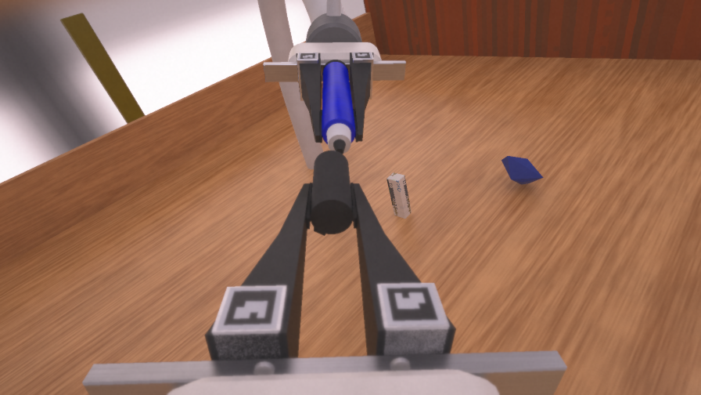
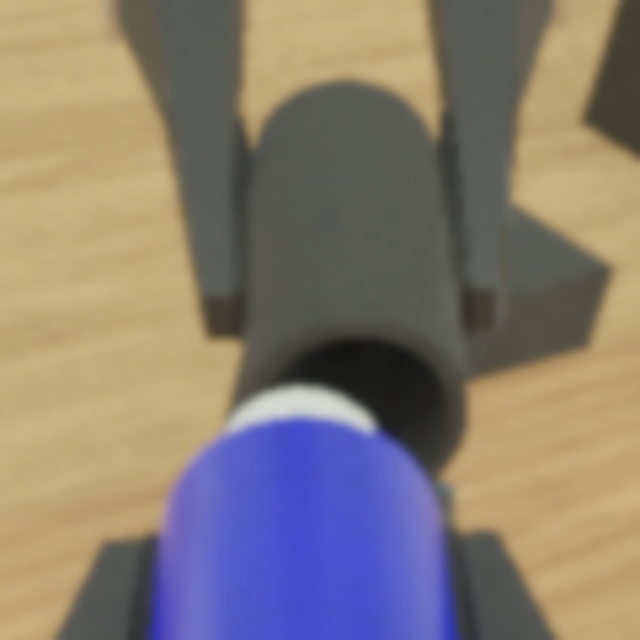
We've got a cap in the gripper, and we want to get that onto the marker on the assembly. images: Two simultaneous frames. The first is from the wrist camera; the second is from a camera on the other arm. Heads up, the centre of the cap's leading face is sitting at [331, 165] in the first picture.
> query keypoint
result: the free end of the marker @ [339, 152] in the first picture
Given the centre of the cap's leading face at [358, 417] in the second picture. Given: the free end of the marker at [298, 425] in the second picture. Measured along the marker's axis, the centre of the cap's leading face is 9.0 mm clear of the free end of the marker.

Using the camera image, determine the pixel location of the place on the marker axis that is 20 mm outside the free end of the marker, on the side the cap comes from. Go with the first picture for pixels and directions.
[340, 171]
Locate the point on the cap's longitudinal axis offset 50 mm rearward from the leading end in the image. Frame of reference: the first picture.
[331, 216]
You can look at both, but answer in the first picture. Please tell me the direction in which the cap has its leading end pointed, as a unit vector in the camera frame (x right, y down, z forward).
[-0.05, -0.56, 0.83]
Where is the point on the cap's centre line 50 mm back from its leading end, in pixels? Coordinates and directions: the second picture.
[344, 169]
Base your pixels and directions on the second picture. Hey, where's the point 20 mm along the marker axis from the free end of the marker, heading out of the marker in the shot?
[296, 334]
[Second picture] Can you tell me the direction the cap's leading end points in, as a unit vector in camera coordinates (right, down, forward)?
[0.05, 0.57, -0.82]
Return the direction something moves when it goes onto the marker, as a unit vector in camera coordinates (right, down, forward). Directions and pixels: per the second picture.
[0.05, 0.47, -0.88]
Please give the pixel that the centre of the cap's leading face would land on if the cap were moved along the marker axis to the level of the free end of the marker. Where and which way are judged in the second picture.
[361, 461]
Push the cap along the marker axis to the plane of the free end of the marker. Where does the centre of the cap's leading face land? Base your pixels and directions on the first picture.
[331, 157]
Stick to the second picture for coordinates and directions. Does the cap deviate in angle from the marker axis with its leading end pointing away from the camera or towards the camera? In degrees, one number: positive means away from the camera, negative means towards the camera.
6.9
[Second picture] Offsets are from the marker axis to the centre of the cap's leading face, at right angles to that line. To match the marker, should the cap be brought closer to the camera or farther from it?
Closer
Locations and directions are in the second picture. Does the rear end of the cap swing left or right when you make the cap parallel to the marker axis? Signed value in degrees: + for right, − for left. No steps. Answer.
-0.4
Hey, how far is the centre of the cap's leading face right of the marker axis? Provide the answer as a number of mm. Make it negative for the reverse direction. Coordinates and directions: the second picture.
5.2
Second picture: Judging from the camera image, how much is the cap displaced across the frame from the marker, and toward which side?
5.2 mm toward the right
